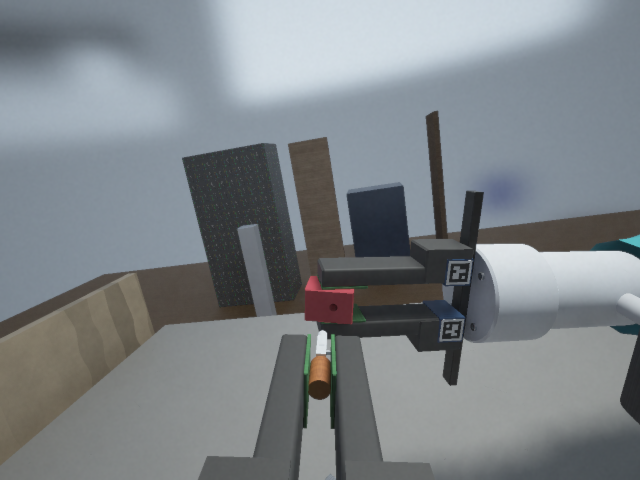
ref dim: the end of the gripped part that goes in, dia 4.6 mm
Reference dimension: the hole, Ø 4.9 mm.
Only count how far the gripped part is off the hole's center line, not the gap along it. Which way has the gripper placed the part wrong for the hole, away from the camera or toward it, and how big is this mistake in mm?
Away from the camera, 1.0 mm.
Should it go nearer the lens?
Yes
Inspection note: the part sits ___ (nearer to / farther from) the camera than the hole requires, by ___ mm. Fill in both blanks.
Farther from, 1.0 mm
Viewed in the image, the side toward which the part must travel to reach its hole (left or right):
Right
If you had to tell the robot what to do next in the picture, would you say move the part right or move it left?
I'd say move it right.
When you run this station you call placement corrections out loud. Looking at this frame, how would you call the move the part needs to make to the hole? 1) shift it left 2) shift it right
2
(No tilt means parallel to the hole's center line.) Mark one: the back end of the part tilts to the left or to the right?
right
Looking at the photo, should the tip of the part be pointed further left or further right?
It should be pointed further right.
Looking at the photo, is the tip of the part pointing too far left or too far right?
It's pointing too far left.
